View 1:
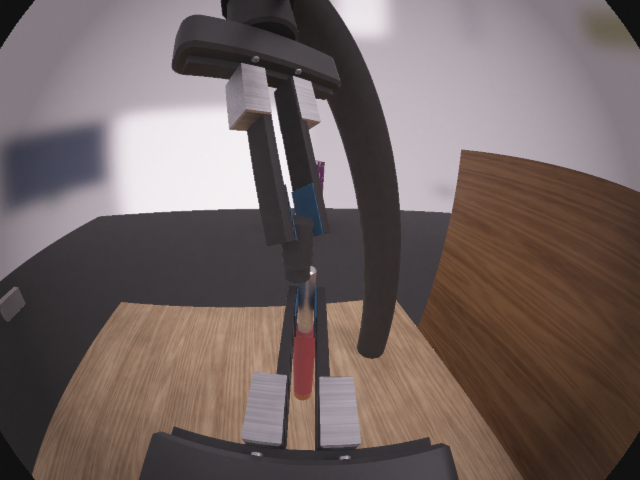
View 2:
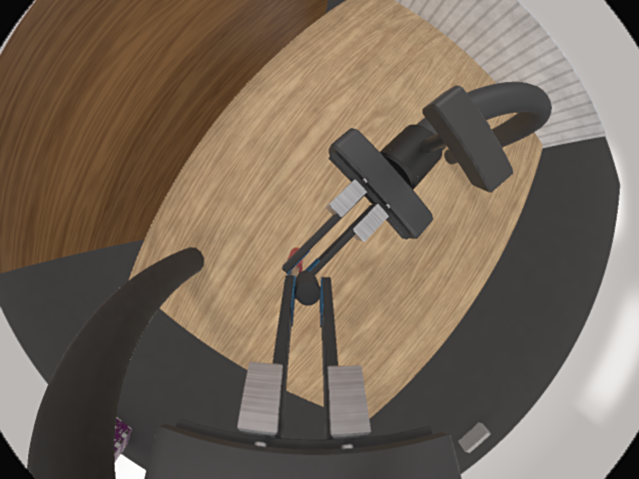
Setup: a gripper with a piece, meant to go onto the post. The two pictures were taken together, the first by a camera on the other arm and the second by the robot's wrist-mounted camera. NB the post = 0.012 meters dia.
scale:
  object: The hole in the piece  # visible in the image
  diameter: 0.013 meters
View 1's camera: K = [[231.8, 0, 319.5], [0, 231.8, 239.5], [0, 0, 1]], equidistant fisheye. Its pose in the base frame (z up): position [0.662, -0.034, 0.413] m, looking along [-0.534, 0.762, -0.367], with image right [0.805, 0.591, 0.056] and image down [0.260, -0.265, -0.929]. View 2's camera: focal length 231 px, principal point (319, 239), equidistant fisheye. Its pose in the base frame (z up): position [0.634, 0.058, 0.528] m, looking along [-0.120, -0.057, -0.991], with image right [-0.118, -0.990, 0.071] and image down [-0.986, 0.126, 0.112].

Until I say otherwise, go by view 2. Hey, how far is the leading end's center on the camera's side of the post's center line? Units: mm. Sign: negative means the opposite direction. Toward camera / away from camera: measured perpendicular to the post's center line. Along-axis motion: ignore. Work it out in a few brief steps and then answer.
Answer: View 2: leading end at (305, 279), post at (290, 283)
View 1: leading end at (297, 276), post at (307, 268)
Let g be the gap along the axis, d the offset away from view 2's camera, and s the offset to the right in view 2
s ≈ 12.7 mm
In view 2 it looks -6.4 mm out along the axis: 0.3 g + 0.95 d - 0.1 s = -6.4
In view 1 it looks -5.5 mm out along the axis: 0.88 g + 0.37 d - 0.3 s = -5.5
Solving: g = 0.4 mm, d = -5.5 mm
Answer: 5.5
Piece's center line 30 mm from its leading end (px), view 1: (297, 233)
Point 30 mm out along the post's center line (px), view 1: (310, 227)
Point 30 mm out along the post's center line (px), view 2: (288, 295)
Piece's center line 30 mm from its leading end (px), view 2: (307, 290)
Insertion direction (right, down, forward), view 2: [-0.06, -0.10, 0.99]
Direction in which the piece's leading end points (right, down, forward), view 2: [-0.11, -0.11, 0.99]
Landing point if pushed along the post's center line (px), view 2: (305, 279)
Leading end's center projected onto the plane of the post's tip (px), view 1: (297, 277)
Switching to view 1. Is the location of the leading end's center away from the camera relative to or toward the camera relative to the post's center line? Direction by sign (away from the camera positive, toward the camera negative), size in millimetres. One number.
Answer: -12.2
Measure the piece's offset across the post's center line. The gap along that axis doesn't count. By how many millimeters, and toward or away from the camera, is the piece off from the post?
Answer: 12.2 mm toward the camera.
